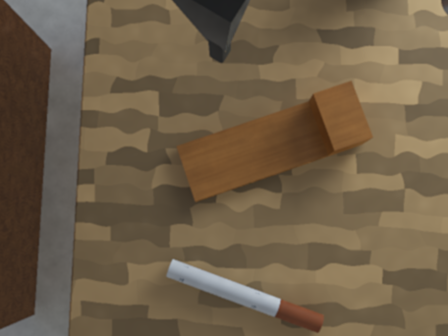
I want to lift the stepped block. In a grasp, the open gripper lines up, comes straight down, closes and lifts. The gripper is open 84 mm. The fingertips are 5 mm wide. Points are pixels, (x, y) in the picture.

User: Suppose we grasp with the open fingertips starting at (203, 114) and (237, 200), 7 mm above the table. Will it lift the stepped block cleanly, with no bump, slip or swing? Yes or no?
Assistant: Yes
